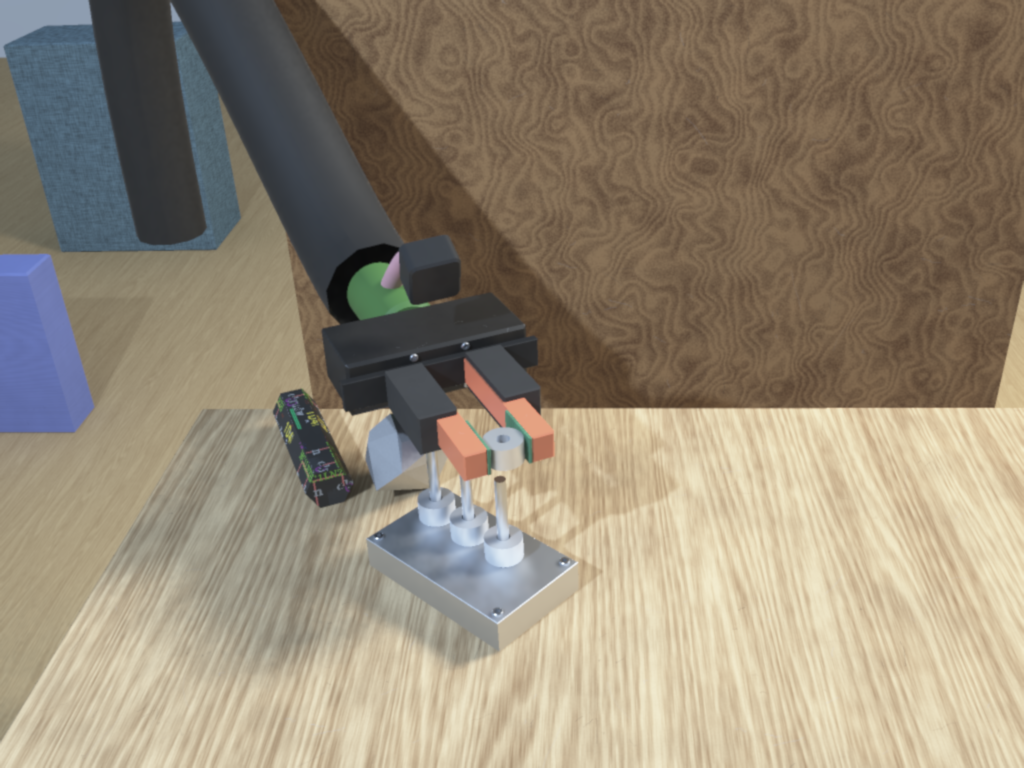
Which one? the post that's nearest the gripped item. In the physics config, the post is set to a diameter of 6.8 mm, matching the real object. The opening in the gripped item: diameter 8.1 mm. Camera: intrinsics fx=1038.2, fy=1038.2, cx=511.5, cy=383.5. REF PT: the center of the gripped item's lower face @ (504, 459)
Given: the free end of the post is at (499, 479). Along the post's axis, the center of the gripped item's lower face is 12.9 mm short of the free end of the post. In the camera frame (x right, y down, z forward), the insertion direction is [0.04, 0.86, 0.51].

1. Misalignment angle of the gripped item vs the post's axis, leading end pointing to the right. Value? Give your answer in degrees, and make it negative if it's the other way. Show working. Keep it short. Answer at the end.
Leading end at (504, 459)
10 mm back along its center line: (503, 444)
If it were straight, that would be at (503, 444)
The difference has a component of 0.4 px to the left
At about 1.82 px/mm, that's 0.4 / 1.82 = 0.2 mm
Its rear end leans asin(0.2 / 10) = 1° that way, so its leading end points to the right
Final answer: 1
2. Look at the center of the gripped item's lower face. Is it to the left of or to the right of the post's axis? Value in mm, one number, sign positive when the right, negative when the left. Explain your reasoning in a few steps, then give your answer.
Leading end at (504, 459), post at (499, 479)
Gap along the axis ≈ 12.9 mm
Pushed straight on, it lands at (505, 478)
Its miss has a component of 5.7 px to the right
Scale that way ≈ 1.79 px/mm
Offset = 5.7 / 1.79 = 3.2 mm
Final answer: 3.2
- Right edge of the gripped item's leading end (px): (525, 457)
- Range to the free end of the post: 58.4 cm
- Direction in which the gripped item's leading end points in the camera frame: [0.06, 0.86, 0.51]
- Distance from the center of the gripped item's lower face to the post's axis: 3.3 mm
